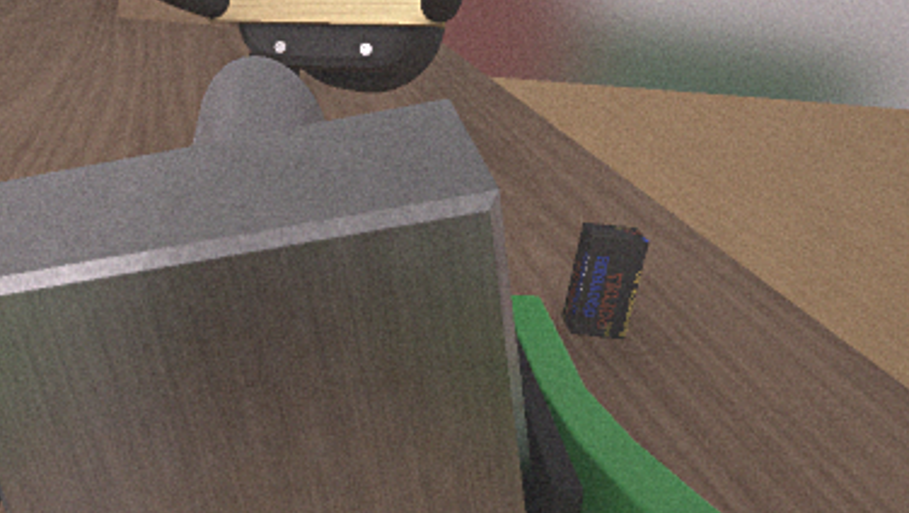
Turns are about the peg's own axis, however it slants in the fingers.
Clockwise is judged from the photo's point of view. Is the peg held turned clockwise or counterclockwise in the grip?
counterclockwise
